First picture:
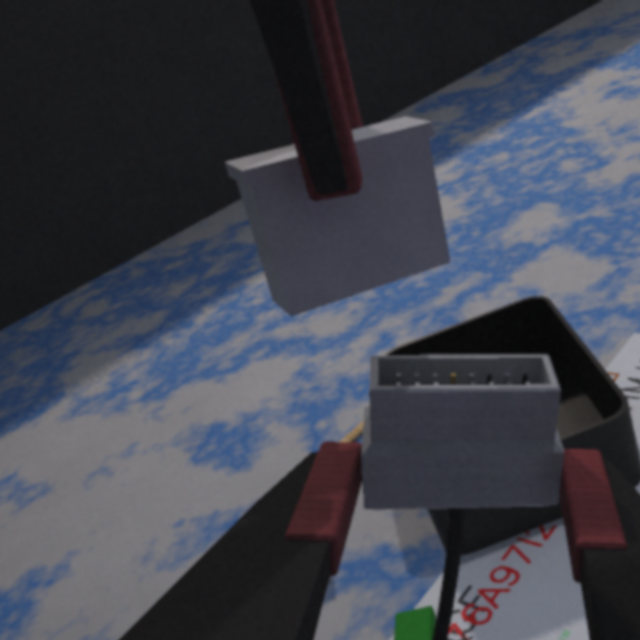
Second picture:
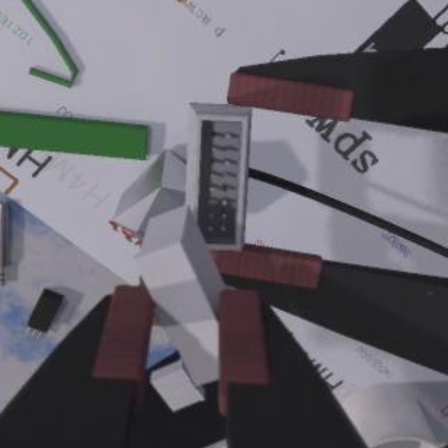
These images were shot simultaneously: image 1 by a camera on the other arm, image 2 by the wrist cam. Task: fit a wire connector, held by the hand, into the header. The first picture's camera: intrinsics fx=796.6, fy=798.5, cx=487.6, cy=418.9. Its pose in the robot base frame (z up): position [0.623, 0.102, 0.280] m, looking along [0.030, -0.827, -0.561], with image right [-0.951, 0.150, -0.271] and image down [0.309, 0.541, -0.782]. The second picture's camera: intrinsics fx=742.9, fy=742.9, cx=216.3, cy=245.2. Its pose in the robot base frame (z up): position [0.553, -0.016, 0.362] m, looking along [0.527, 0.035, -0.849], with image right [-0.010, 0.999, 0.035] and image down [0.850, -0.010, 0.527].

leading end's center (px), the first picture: [363, 282]
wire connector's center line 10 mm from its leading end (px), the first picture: [348, 220]
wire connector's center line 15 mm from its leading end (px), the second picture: [190, 300]
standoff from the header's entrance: 13.2 mm
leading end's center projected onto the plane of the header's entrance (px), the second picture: [194, 252]
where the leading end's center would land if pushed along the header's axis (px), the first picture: [366, 357]
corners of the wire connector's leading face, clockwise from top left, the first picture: [273, 302], [427, 252], [451, 263], [290, 317]
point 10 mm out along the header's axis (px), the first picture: [465, 315]
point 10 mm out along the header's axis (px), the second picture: [221, 190]

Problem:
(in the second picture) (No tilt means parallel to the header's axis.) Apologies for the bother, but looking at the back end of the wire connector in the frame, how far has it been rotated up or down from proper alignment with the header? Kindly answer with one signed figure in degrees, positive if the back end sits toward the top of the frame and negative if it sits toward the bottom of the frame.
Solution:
-11°

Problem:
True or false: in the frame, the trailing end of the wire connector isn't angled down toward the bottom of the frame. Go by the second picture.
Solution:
False
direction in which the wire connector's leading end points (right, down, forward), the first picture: [0.14, 0.85, 0.50]

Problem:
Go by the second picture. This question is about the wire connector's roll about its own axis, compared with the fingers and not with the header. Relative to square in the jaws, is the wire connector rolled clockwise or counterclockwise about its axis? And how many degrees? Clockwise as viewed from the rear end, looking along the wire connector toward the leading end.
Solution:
25° counterclockwise
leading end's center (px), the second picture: [195, 267]
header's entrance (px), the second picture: [219, 183]

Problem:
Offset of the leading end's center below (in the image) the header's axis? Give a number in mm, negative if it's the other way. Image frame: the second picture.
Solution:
15.6

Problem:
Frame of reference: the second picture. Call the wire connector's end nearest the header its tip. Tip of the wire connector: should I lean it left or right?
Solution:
Left.

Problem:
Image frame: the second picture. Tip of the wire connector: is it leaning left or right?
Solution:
Right.
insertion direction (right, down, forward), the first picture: [-0.05, 0.84, 0.54]
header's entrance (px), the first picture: [463, 371]

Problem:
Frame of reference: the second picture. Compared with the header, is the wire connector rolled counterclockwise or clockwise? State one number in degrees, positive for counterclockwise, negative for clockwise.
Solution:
25

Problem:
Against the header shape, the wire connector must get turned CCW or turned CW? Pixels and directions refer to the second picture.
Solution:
CW
